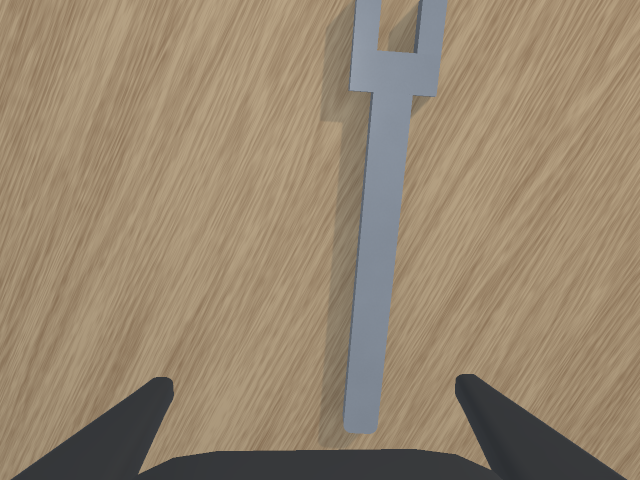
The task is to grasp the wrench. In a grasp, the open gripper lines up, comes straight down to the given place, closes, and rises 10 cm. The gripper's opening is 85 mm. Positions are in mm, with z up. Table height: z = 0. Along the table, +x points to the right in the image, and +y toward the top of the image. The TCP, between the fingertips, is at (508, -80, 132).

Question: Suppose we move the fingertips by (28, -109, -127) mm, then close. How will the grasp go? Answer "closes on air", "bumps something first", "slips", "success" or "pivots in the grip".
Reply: closes on air
